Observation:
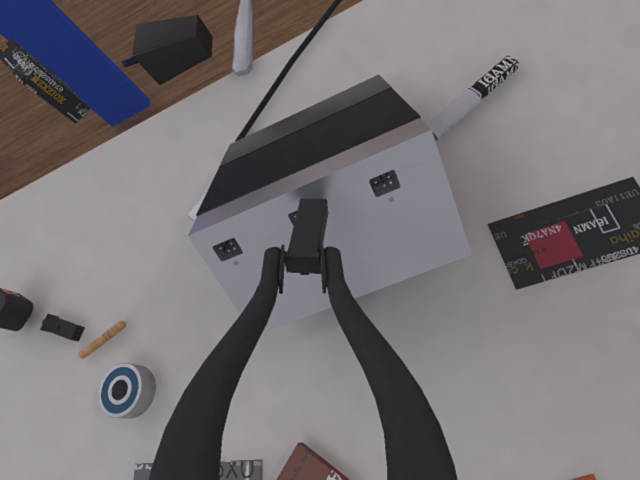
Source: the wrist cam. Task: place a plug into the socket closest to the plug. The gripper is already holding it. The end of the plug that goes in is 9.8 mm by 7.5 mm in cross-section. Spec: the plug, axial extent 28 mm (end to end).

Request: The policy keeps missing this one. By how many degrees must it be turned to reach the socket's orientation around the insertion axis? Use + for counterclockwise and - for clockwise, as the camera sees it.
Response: 20°
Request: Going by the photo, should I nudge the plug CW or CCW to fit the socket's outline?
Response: Nudge it 20° CCW.
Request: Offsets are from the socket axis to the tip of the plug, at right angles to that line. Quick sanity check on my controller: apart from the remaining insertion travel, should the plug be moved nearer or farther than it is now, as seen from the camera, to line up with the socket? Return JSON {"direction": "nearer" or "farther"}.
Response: {"direction": "farther"}
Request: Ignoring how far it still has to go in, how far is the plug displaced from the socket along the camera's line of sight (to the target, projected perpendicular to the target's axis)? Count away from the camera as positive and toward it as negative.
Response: -8 mm
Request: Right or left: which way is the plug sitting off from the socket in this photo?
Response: right
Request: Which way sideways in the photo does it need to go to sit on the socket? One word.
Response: left
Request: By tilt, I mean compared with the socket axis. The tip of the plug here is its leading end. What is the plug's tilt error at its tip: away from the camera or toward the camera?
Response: The tip is off by 17° toward the camera.
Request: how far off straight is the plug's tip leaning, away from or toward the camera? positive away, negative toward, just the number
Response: -17°
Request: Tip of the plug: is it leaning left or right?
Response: Right.
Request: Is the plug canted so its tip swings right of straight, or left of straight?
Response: Right
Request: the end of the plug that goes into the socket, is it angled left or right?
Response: right
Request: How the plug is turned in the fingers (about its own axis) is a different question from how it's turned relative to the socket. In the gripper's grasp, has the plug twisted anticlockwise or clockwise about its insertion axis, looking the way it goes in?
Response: Anticlockwise
